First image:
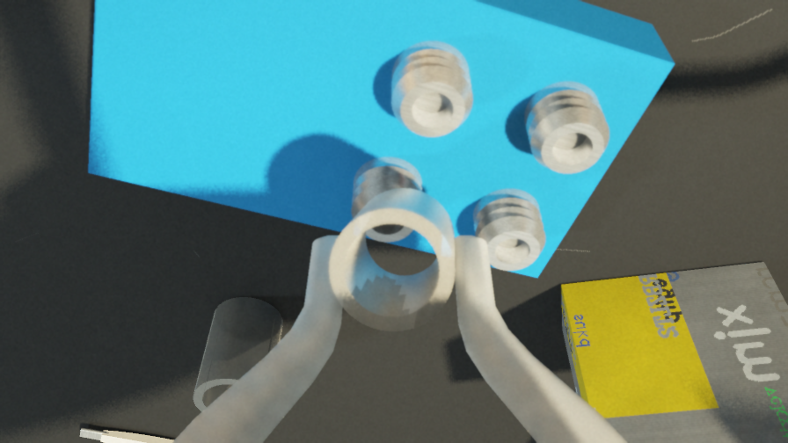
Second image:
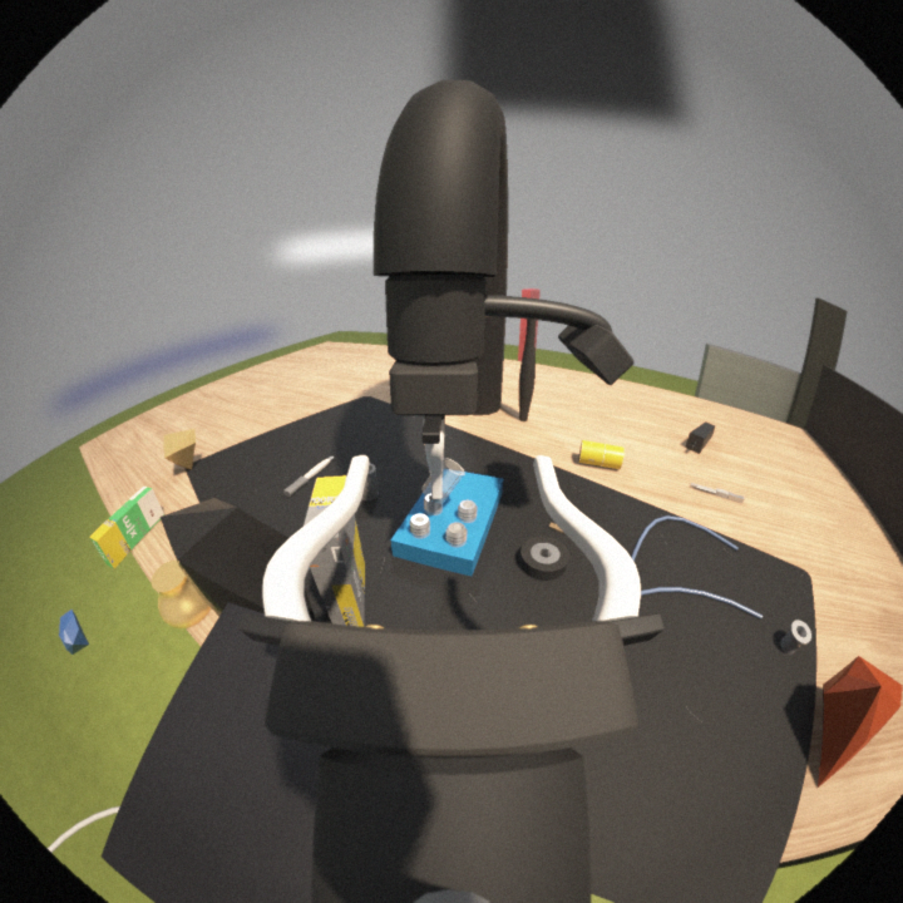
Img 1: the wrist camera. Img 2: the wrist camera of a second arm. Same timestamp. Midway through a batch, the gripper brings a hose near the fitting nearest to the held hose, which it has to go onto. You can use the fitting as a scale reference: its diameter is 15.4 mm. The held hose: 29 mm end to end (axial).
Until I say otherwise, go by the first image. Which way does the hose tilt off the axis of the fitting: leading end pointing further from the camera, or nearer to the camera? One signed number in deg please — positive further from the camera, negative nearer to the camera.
+32
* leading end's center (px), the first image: (403, 238)
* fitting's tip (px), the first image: (387, 221)
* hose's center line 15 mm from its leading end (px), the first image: (398, 253)
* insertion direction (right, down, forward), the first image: [0.00, -0.66, 0.75]
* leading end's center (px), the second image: (433, 494)
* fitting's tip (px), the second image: (433, 497)
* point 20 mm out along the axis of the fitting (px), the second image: (432, 476)
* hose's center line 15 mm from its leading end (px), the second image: (443, 480)
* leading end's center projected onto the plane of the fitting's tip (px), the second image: (433, 500)
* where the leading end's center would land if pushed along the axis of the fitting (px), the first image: (403, 220)
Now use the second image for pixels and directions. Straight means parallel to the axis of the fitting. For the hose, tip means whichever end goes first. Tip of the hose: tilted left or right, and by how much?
Left by 32°
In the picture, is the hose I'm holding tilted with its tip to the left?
Yes
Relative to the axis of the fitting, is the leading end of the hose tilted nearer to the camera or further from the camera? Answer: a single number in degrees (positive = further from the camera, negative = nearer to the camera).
-3
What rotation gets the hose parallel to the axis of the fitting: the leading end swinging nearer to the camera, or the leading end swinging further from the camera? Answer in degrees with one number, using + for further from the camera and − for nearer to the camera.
+3
